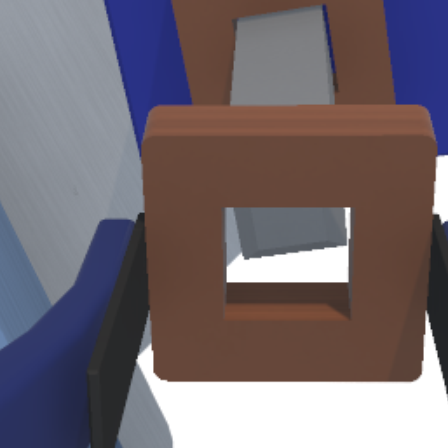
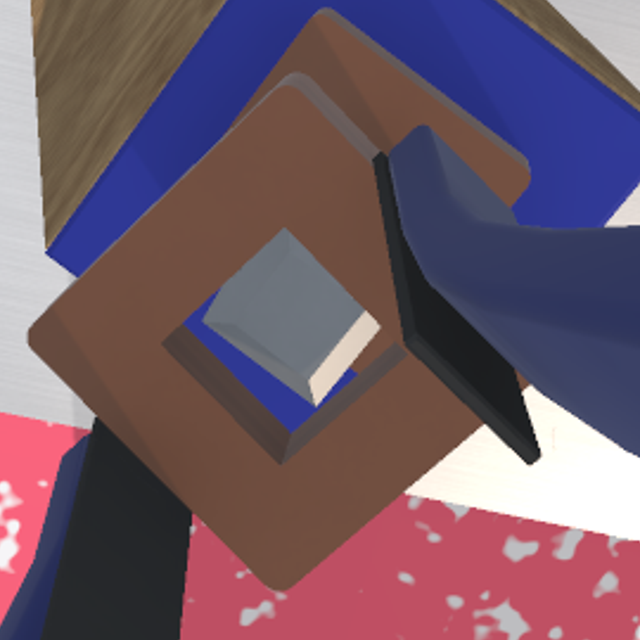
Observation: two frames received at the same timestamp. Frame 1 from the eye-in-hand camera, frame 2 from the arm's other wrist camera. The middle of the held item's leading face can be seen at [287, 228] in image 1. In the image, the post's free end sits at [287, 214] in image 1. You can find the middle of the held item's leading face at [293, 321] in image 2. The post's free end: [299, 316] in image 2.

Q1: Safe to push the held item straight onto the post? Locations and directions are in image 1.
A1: No. Roll the held item 9 degrees counterclockwise, as seen from its tail end. Then push it straight on.
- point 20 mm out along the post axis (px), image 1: [288, 316]
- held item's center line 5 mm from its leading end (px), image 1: [287, 252]
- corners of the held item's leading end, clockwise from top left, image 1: [147, 104], [430, 103], [415, 342], [159, 341]
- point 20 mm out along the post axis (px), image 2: [270, 393]
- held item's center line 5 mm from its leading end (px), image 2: [286, 339]
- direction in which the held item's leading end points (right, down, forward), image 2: [0.15, -0.28, 0.95]
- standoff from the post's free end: 2 mm
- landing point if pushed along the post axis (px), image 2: [296, 313]
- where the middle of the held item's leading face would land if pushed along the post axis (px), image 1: [287, 217]
